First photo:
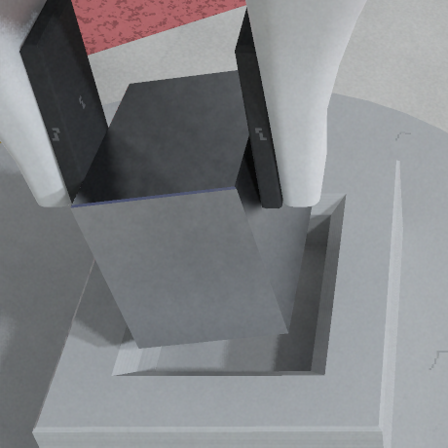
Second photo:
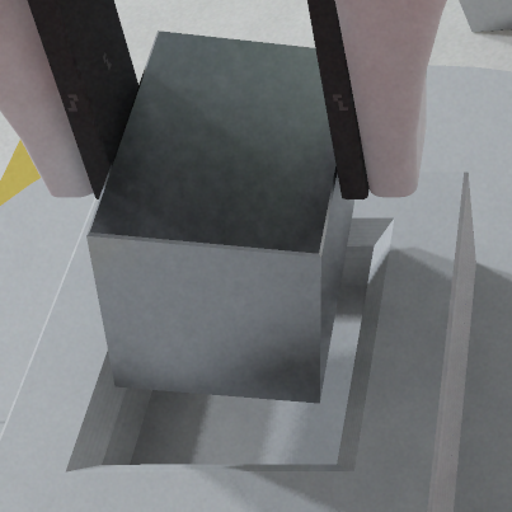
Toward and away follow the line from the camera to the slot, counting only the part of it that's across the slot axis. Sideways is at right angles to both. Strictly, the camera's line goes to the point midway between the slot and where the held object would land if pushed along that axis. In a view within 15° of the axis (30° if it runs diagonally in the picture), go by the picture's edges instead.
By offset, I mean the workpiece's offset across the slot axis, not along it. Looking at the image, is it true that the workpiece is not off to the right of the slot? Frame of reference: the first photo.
Yes
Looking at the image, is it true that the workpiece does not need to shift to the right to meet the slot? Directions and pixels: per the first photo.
No
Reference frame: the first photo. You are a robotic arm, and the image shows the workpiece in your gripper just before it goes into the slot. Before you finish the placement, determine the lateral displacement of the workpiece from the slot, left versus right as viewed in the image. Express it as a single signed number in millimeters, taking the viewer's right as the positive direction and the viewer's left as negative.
-1 mm
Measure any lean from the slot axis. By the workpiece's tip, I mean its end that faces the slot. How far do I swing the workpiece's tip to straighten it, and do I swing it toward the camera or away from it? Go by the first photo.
7°, away from the camera
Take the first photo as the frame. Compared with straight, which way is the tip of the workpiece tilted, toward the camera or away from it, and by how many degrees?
Toward the camera, 7°
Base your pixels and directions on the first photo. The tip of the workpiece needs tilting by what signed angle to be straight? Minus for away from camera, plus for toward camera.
-7°
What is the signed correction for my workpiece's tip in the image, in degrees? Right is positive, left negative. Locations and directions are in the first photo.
-7°
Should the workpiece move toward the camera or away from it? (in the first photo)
away
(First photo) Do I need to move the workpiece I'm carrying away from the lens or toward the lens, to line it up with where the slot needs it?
I need to move it away from the lens.
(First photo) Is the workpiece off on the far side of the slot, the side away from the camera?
No
